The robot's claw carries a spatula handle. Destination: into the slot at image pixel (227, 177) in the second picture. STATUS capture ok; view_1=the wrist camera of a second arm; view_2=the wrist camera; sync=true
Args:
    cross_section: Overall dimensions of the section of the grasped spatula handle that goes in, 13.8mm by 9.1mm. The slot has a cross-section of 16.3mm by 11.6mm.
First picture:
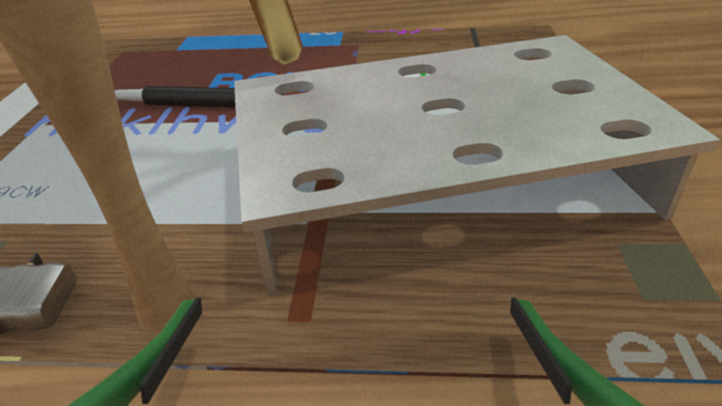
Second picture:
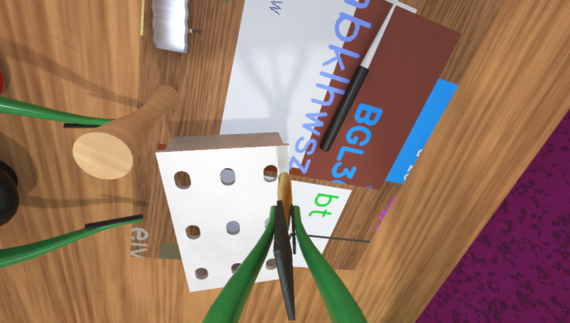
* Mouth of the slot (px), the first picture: [304, 127]
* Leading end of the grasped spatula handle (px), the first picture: [289, 58]
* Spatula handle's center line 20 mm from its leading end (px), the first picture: [273, 15]
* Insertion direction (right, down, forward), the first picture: [0.06, 0.78, 0.62]
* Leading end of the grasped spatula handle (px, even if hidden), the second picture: [284, 178]
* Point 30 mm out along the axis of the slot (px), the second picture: [226, 199]
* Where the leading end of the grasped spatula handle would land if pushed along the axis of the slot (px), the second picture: [283, 173]
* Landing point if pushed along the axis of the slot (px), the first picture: [292, 77]

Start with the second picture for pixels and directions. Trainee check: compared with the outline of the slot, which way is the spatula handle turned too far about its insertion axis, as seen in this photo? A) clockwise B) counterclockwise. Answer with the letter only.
B

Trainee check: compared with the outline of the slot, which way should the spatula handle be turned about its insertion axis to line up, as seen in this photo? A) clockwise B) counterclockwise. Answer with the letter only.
A

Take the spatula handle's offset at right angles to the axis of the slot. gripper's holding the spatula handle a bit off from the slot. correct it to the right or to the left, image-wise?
to the left

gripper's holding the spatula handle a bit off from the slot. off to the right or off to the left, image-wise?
to the right

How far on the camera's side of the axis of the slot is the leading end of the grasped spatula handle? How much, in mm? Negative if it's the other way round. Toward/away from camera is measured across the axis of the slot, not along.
-4.1

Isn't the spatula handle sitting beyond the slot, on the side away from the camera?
Yes

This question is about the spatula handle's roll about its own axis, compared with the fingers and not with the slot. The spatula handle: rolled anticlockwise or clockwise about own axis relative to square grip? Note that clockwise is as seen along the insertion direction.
Anticlockwise

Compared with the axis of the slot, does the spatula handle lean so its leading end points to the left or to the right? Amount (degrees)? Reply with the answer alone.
Right, 9 degrees

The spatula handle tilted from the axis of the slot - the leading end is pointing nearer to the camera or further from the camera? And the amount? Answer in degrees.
Further, 12 degrees

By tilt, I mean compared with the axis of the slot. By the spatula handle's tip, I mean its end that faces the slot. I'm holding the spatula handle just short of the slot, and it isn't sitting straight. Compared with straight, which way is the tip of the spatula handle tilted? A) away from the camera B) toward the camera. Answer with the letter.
A
